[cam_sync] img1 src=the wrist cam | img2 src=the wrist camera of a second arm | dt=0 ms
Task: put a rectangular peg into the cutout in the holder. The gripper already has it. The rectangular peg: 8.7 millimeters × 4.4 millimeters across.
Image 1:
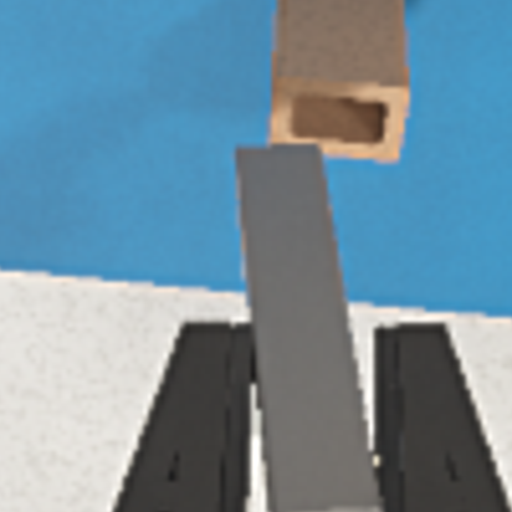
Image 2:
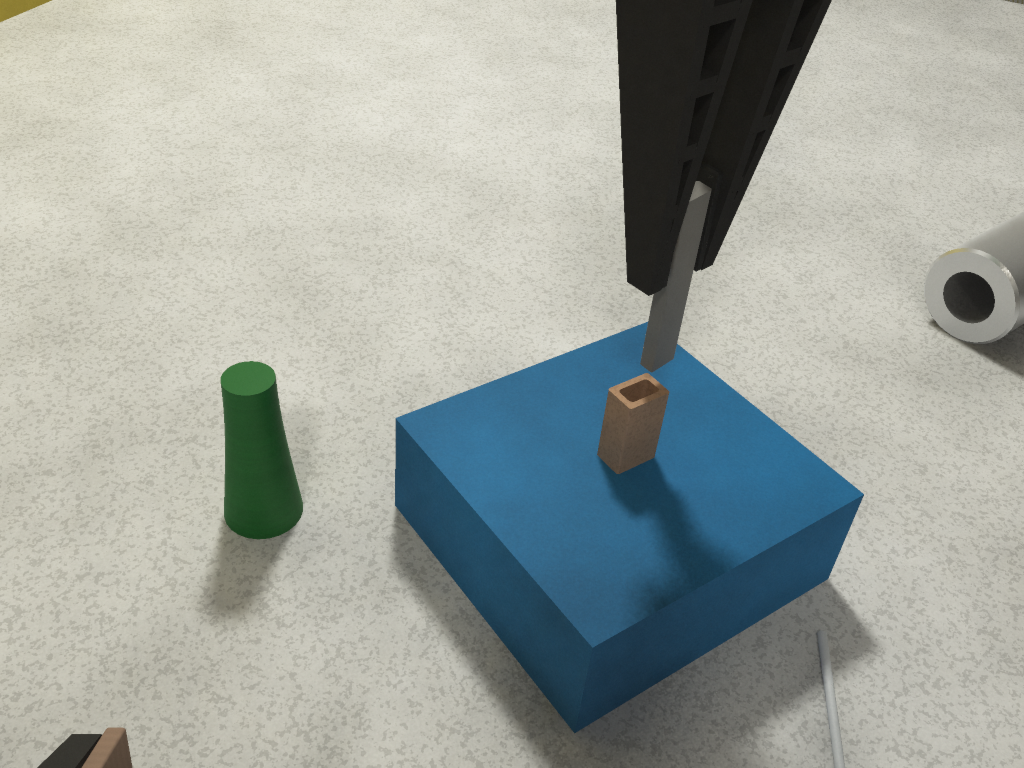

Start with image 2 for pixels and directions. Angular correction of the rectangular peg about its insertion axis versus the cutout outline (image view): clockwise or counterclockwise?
clockwise
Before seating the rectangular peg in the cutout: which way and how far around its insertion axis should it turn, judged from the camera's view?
clockwise 7°
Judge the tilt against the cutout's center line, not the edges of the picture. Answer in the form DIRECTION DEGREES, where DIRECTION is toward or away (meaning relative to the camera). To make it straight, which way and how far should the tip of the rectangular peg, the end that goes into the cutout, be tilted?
toward 6
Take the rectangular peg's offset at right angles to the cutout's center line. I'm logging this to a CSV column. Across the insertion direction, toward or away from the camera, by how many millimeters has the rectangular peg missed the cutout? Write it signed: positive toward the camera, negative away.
-5.4
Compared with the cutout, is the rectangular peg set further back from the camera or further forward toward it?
Further back
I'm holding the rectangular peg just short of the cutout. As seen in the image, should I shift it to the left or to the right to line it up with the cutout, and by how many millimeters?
To the left, 2.9 mm
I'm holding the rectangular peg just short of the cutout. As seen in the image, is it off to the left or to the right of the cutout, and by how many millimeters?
To the right, 2.9 mm
